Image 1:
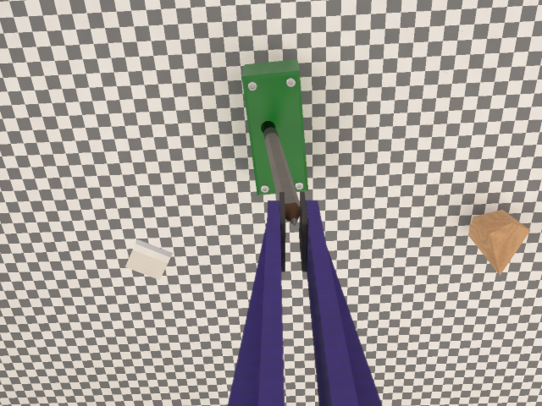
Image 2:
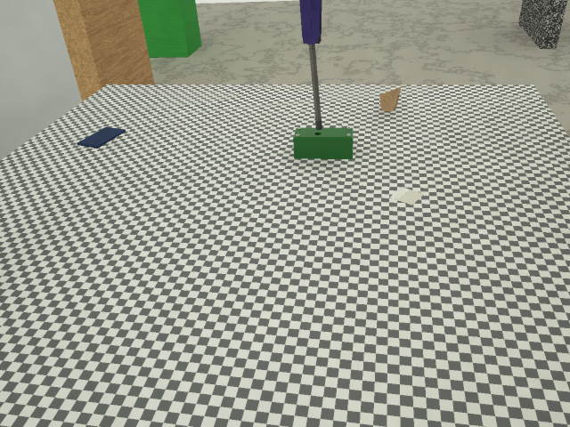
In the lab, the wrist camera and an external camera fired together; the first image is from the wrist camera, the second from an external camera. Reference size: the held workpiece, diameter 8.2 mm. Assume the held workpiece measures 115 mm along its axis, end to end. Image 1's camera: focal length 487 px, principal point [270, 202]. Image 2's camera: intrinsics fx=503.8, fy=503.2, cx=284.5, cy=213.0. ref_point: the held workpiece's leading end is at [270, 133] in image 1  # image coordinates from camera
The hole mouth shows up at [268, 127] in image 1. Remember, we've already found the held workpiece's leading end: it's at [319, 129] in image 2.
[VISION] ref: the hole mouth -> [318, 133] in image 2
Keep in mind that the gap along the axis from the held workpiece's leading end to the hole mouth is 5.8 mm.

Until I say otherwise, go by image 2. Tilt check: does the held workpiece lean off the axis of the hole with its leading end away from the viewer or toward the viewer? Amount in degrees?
5.4° toward
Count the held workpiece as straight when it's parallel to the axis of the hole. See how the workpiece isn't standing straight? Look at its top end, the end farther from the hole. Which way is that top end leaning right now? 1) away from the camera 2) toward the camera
1
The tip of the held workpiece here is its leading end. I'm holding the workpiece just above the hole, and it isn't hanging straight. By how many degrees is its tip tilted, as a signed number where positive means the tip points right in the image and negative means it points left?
3.5°
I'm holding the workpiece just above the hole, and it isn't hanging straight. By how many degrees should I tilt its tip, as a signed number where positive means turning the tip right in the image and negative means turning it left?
-3.5°
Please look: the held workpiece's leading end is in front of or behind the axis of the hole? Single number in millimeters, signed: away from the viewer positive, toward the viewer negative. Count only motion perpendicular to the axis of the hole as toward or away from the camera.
1.1
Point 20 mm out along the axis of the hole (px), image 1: [267, 140]
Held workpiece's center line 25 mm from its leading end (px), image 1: [274, 147]
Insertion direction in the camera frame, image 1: [0.01, -0.48, 0.88]
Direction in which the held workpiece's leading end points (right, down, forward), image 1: [-0.08, -0.41, 0.91]
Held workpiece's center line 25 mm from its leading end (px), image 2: [317, 109]
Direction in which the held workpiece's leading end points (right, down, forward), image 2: [0.11, 0.88, 0.46]
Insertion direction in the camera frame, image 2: [0.06, 0.84, 0.54]
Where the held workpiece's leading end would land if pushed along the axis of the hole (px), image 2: [319, 133]
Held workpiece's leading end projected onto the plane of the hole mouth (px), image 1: [270, 130]
